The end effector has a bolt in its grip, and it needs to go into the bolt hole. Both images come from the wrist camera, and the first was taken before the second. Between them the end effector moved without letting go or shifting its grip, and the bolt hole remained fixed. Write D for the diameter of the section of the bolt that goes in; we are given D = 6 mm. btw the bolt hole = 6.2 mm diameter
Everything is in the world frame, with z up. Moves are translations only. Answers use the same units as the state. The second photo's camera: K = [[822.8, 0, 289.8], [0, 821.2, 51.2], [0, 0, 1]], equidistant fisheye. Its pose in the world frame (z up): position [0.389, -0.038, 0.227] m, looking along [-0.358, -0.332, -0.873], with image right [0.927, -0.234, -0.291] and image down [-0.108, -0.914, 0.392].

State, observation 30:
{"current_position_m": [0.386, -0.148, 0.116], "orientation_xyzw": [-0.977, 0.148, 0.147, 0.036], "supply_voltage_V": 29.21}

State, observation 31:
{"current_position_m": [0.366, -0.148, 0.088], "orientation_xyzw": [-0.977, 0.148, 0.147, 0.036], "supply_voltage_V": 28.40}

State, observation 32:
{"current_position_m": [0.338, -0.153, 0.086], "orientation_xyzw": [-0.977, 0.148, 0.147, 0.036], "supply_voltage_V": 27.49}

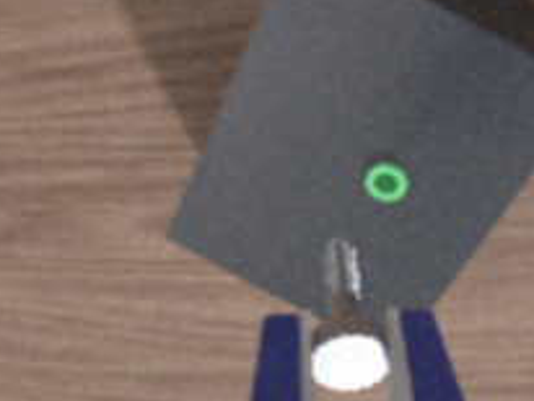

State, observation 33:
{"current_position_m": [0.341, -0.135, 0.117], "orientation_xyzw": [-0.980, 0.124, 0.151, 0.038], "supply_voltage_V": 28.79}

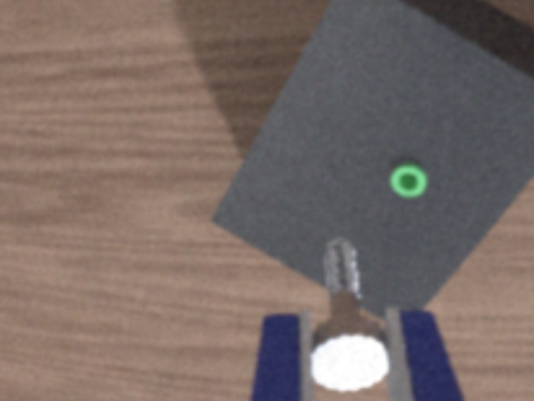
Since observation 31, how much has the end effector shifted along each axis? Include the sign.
[-0.025, 0.013, 0.029]
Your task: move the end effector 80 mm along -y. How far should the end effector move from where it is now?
[0.000, -0.080, 0.000]
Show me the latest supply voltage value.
28.79 V
